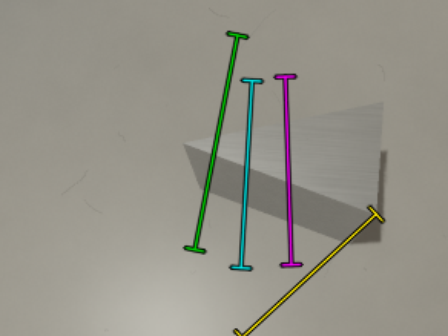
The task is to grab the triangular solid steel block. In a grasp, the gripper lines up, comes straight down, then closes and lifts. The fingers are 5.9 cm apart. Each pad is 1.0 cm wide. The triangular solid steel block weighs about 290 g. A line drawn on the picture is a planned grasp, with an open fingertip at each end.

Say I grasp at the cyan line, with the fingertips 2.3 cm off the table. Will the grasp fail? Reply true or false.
false
